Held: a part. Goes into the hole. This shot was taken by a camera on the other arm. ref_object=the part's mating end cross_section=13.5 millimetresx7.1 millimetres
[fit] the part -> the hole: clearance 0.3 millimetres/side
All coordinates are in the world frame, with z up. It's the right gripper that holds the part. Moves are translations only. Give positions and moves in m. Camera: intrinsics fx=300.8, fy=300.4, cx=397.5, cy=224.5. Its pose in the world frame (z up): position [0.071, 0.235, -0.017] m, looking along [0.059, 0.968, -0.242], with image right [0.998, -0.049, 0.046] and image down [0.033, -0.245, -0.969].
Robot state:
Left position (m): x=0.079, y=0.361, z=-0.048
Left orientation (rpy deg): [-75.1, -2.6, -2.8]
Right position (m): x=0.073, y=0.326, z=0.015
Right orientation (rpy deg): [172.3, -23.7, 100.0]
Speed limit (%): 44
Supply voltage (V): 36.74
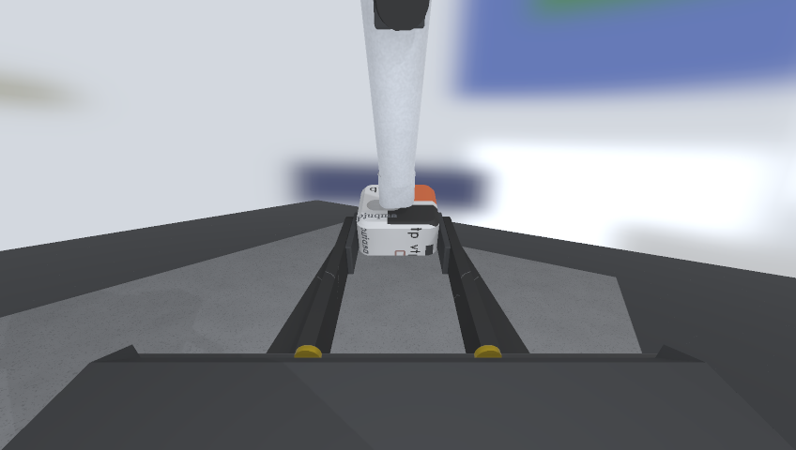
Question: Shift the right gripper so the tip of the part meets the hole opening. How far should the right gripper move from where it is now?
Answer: x=-0.005, y=0.005, z=-0.002
